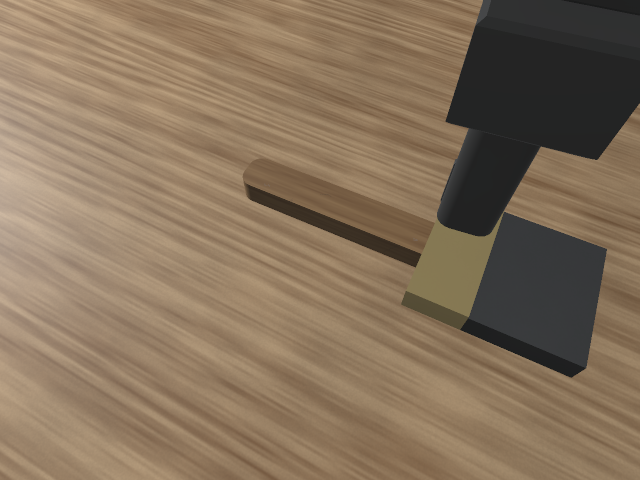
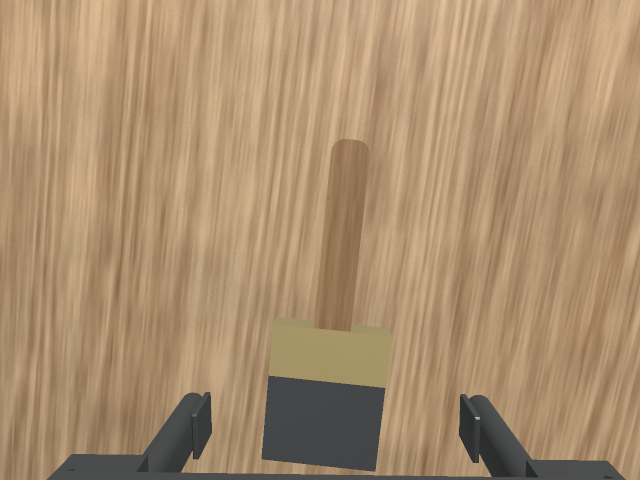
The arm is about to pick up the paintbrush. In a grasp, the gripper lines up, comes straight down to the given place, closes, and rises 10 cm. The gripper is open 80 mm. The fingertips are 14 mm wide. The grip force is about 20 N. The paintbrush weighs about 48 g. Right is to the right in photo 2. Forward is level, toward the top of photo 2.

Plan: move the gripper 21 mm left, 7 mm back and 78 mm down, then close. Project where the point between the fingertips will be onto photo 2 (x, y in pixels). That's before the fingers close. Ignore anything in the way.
(292, 347)

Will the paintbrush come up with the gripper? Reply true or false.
false

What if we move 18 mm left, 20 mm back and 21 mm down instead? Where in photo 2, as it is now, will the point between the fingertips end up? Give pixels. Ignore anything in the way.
(287, 433)

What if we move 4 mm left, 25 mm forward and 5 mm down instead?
(322, 331)
